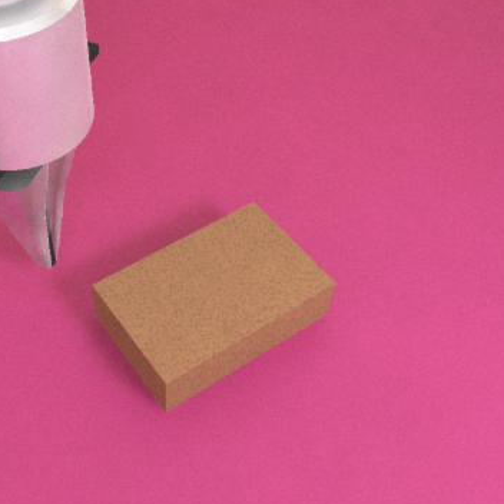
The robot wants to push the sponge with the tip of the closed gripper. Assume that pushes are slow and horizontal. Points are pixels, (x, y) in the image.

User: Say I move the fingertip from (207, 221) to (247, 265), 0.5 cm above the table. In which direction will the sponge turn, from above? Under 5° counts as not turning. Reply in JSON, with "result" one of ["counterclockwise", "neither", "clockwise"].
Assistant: {"result": "clockwise"}
